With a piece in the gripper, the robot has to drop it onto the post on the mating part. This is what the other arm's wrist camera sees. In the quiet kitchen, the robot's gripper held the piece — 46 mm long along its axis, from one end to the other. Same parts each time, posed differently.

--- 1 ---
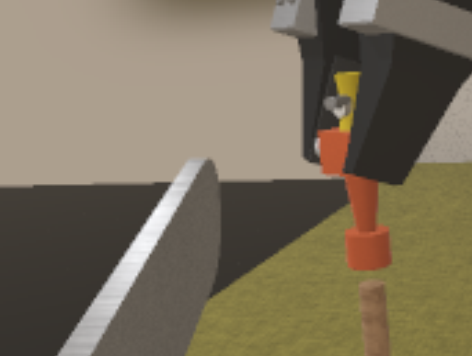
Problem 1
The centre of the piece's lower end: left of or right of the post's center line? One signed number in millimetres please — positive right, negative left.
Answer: 0.0

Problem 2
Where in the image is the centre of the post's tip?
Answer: (371, 283)

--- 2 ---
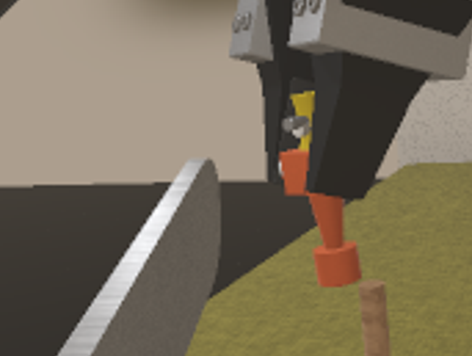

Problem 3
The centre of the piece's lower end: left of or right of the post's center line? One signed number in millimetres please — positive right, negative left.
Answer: -7.5

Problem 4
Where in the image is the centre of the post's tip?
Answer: (371, 283)

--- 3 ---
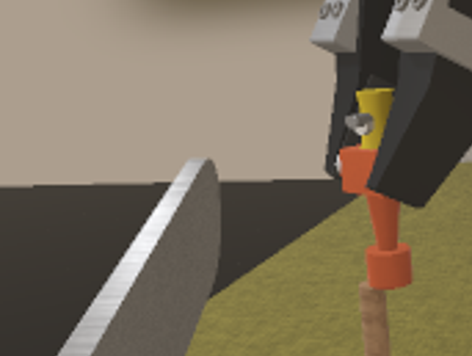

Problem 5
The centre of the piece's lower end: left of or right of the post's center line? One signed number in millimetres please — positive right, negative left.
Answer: +4.6

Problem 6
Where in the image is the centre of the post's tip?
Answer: (371, 283)

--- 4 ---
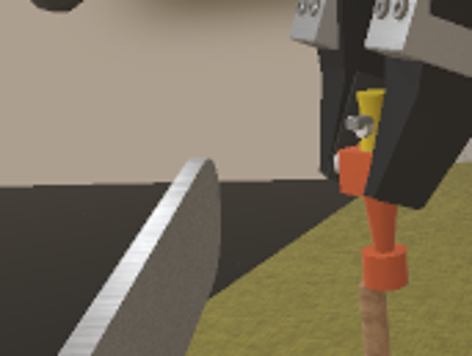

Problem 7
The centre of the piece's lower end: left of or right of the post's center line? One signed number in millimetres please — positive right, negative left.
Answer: +3.5

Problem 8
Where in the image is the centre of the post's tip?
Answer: (371, 283)

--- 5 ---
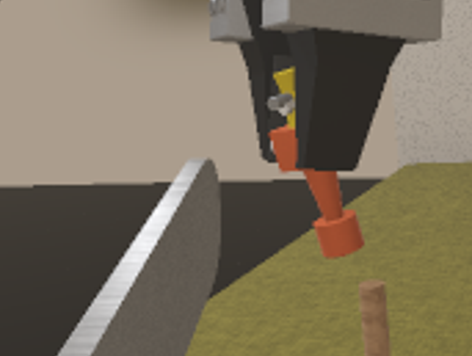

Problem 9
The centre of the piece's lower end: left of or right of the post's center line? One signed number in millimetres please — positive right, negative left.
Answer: -6.0

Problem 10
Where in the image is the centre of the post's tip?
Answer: (371, 283)

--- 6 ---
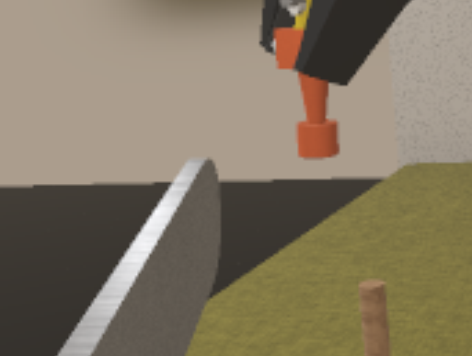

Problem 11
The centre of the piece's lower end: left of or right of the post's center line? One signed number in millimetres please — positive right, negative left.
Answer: -10.2

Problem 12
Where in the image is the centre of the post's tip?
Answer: (371, 283)

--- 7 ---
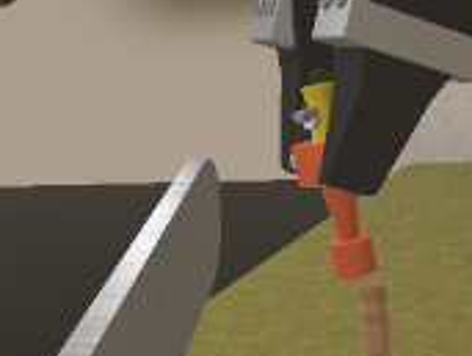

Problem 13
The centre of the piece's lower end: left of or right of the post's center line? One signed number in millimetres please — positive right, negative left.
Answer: -3.5

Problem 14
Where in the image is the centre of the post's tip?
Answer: (371, 283)

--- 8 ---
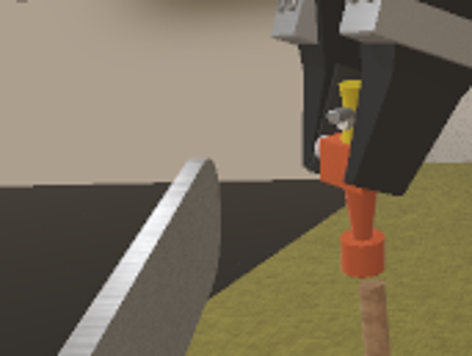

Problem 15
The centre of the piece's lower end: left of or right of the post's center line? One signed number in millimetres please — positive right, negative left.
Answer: -1.6

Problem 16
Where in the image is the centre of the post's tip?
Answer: (371, 283)
